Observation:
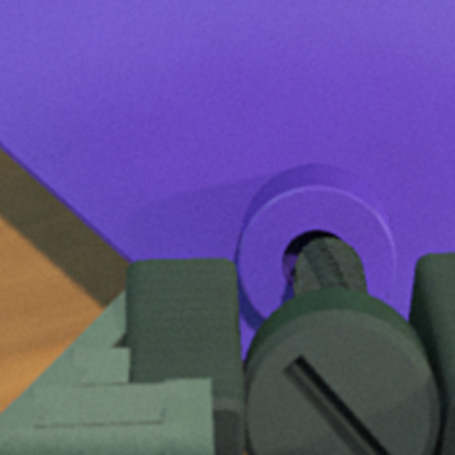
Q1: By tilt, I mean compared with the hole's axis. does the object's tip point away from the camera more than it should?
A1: yes
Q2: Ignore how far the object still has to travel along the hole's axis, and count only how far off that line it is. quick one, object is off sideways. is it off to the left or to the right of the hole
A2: to the right
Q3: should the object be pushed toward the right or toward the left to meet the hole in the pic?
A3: toward the left
